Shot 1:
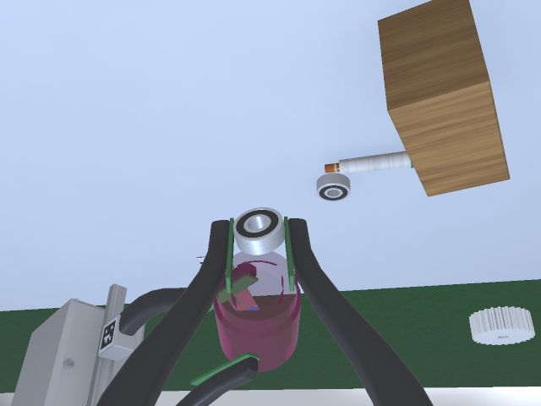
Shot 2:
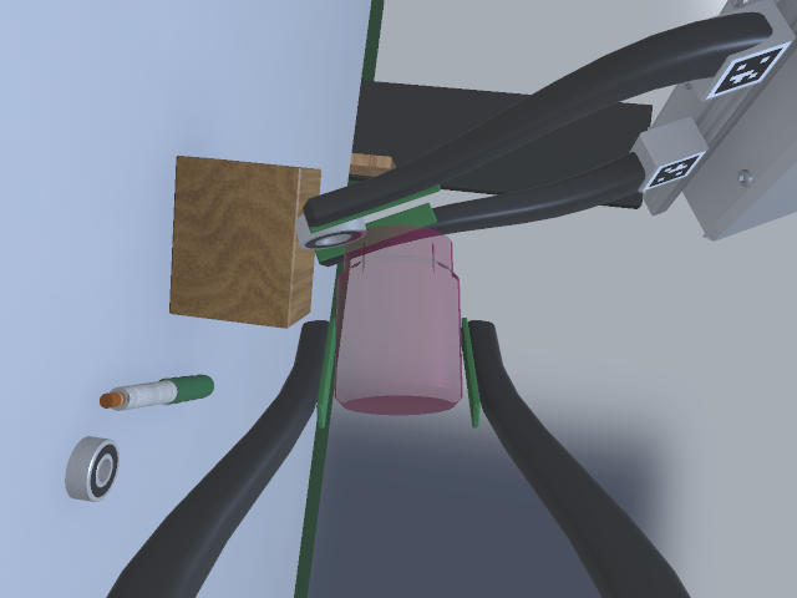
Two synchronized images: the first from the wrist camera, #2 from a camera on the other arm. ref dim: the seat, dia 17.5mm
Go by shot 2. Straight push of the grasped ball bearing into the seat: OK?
No. Swing the grasped ball bearing's tail end 13° right and 10° farther from the camera, pivoting on its leading end. Move the grasped ball bearing 16.2 mm right and 2.5 mm closer to the camera. Then push it straight in.
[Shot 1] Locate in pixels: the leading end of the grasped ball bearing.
x=261, y=237
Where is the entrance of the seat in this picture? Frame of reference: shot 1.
x=256, y=282
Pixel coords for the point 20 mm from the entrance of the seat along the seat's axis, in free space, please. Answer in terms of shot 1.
x=255, y=247
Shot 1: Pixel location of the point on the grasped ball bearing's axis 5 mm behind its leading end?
x=258, y=226
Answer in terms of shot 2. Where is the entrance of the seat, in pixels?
x=398, y=246
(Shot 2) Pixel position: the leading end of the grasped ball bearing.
x=333, y=240
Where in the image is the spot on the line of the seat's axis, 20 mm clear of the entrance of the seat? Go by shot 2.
x=398, y=174
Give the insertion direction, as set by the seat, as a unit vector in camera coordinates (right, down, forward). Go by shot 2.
[0.00, 0.95, -0.31]
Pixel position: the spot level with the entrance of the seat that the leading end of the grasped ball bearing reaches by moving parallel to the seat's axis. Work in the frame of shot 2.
x=333, y=249
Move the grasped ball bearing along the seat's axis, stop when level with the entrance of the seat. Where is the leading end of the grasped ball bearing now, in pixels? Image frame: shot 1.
x=261, y=241
